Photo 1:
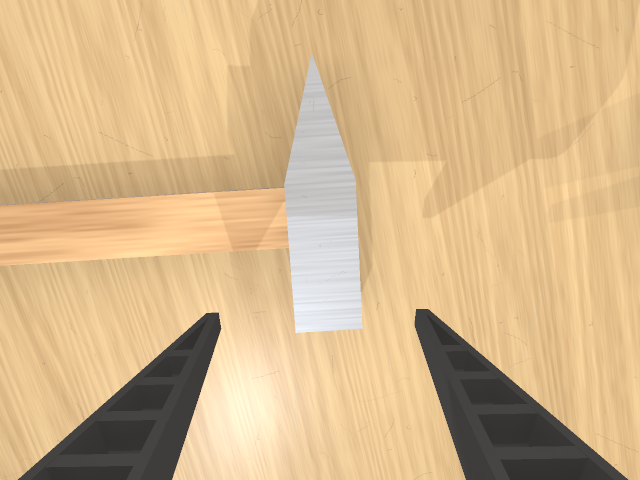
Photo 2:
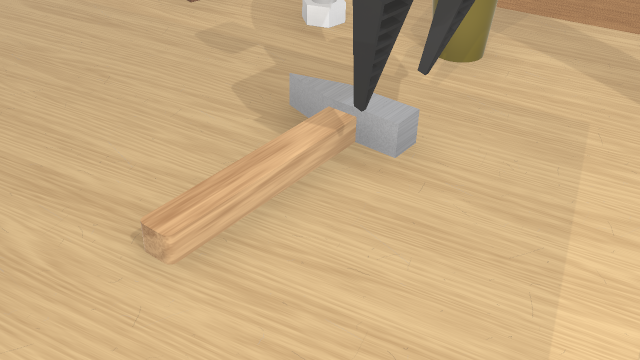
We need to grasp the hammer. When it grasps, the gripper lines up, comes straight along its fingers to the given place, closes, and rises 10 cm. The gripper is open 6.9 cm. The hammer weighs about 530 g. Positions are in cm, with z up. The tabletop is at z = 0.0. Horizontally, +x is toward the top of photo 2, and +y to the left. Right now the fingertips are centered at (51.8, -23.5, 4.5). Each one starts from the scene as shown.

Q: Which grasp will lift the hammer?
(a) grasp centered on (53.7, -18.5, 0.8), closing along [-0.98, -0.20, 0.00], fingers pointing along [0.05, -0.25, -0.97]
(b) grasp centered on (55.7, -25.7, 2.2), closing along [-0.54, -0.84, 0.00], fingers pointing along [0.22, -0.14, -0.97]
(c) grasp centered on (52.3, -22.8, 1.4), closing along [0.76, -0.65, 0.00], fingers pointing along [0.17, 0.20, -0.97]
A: (c)
